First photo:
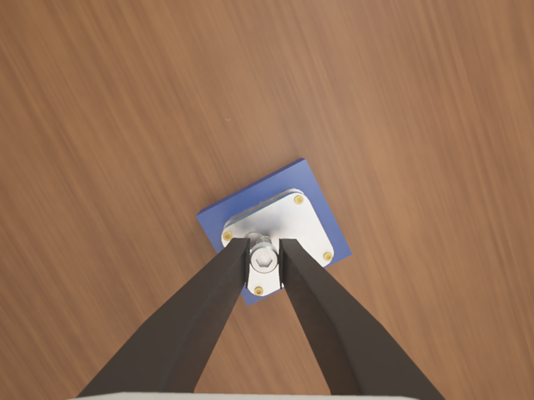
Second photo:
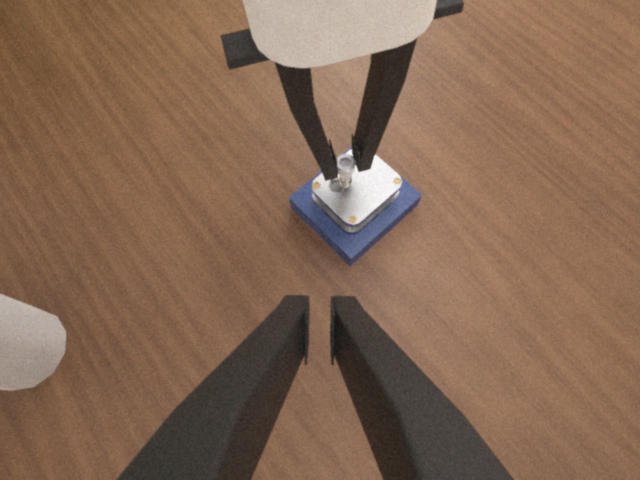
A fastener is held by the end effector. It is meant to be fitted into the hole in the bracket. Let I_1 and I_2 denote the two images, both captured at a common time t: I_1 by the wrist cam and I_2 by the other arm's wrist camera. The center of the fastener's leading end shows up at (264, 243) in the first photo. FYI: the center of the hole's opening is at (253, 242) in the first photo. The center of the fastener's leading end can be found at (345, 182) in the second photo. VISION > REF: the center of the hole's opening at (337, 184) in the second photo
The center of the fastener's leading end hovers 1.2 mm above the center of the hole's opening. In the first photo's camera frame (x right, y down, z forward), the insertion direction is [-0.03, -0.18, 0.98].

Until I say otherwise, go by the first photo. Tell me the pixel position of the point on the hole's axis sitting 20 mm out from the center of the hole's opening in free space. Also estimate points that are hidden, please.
(253, 253)
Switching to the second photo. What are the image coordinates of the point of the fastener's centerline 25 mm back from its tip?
(345, 165)
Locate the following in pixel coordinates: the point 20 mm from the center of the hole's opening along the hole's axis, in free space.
(337, 171)
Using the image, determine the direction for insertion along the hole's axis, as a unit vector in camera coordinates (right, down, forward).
[0.02, 0.37, 0.93]
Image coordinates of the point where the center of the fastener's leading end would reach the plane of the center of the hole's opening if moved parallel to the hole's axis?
(345, 183)
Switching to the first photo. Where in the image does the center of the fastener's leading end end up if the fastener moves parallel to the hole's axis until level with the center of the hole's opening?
(264, 242)
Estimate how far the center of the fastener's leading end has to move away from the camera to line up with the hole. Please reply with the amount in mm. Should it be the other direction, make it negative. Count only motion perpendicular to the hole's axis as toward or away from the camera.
-1
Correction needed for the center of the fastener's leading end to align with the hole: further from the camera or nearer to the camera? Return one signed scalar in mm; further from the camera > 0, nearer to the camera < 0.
-1
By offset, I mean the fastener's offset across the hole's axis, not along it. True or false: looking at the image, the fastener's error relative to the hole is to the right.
True
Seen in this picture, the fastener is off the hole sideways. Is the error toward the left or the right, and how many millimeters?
Toward the right, 7 mm
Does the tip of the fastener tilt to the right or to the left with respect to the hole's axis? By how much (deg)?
Right, 2°
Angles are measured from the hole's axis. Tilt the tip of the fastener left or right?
Left
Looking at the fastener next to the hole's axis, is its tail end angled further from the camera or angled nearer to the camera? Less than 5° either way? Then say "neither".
neither
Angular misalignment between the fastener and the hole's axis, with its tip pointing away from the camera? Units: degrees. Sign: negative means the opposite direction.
+1
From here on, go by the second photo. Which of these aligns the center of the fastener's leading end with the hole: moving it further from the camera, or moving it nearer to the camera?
Nearer
